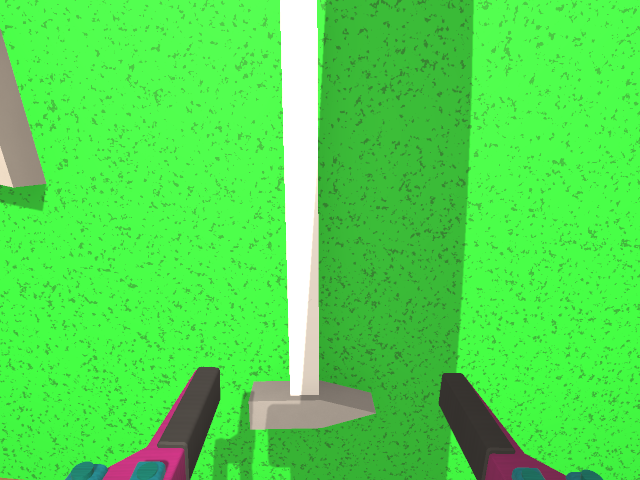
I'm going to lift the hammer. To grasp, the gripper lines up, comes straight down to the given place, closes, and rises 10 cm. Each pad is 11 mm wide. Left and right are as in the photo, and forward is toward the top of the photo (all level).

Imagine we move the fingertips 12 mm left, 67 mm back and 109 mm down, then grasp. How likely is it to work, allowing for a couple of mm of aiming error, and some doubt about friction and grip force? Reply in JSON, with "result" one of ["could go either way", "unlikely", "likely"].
{"result": "likely"}
